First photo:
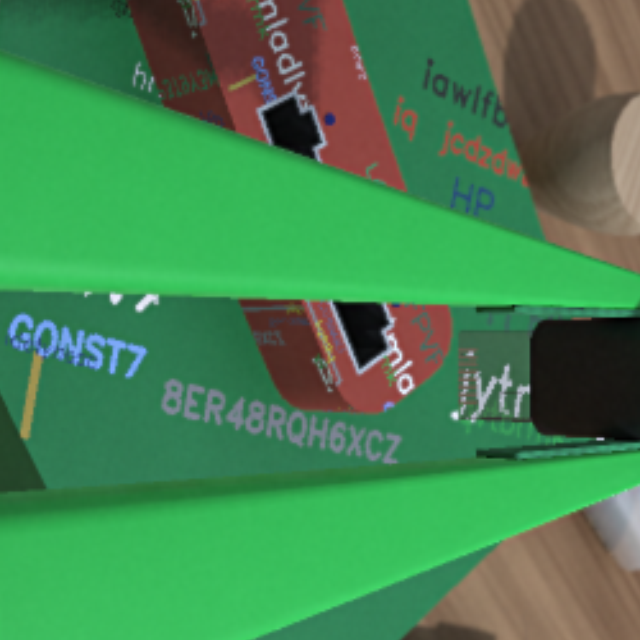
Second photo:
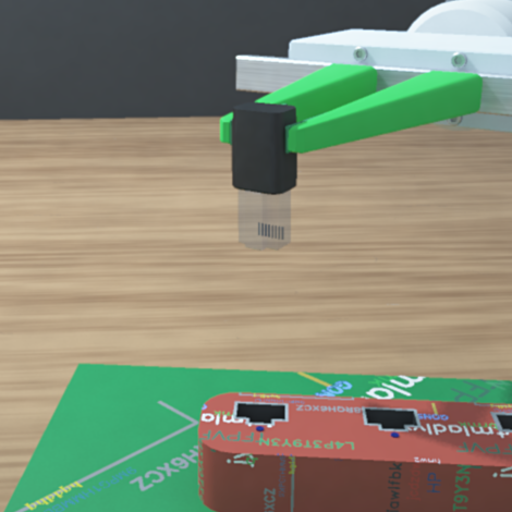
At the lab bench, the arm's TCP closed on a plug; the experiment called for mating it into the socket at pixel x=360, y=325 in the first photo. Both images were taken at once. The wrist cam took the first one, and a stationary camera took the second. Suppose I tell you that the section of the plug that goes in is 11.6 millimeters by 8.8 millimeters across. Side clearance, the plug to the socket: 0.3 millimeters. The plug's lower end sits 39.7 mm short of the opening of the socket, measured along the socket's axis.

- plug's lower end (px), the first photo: (473, 375)
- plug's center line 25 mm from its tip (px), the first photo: (617, 378)
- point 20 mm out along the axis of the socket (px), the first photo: (444, 323)
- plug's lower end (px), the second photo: (264, 242)
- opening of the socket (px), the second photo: (260, 411)
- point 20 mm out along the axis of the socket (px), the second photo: (262, 339)
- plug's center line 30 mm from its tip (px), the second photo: (264, 128)
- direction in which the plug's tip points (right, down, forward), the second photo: [0.02, 0.95, 0.30]
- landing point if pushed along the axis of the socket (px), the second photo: (262, 382)
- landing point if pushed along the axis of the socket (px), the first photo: (296, 372)

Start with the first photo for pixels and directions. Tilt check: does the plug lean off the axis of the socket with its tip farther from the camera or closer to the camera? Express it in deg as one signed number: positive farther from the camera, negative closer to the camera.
-1

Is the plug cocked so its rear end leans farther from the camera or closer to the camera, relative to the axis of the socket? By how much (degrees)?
farther, 1°

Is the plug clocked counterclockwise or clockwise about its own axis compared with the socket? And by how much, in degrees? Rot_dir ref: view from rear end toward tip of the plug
clockwise, 29°

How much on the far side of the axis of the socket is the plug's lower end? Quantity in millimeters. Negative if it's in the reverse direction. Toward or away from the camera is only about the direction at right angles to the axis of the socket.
-13

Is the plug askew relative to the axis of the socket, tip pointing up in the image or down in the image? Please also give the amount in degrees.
0°
